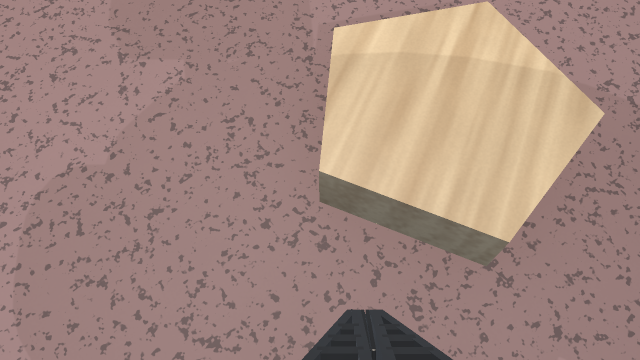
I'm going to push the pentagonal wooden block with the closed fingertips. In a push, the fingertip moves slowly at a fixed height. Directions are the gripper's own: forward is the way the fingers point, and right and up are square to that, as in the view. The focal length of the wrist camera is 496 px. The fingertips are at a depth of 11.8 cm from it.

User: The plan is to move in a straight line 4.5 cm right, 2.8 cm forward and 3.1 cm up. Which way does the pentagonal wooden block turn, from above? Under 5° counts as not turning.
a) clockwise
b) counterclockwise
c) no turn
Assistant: b
